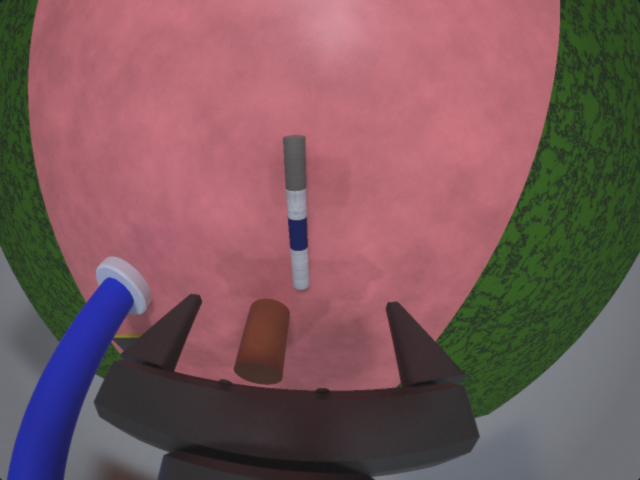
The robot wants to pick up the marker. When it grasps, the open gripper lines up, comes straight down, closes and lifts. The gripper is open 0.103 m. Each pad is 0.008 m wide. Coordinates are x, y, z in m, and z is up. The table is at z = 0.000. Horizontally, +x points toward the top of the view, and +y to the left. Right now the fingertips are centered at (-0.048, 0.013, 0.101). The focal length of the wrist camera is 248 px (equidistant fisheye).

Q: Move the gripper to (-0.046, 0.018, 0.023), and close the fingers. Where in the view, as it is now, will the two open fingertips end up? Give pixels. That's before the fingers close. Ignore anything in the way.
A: (231, 227) and (360, 229)

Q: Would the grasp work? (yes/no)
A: no
